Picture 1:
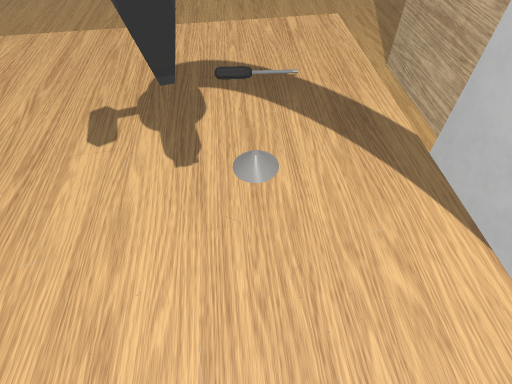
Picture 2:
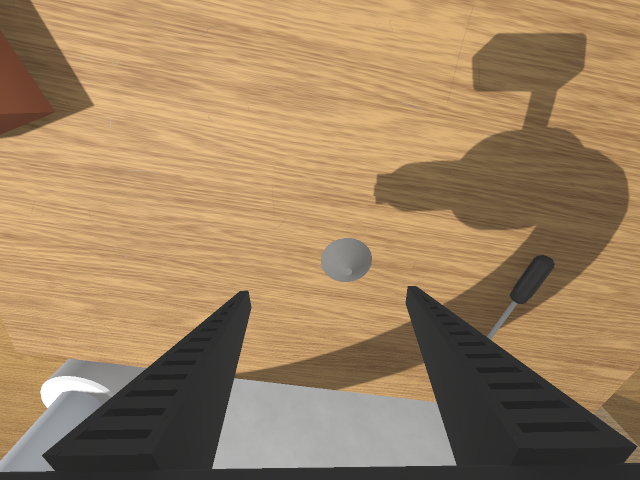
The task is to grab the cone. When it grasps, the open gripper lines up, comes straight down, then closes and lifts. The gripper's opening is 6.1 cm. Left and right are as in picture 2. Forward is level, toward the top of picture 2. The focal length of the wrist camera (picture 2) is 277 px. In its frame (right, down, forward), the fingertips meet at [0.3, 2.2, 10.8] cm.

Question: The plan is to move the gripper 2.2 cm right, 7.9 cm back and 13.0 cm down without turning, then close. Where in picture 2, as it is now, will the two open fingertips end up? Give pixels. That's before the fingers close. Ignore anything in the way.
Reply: [314, 279] and [380, 277]

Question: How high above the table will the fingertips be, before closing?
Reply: 0.6 cm

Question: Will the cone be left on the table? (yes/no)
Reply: yes
